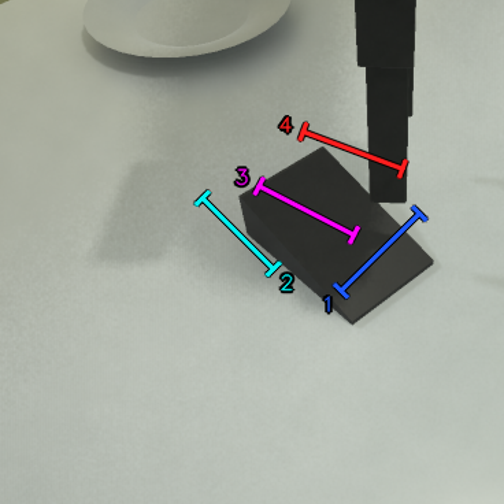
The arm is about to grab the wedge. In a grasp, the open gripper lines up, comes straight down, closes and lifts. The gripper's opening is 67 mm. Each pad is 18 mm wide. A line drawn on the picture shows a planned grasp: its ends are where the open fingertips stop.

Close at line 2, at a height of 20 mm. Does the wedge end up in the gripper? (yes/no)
no
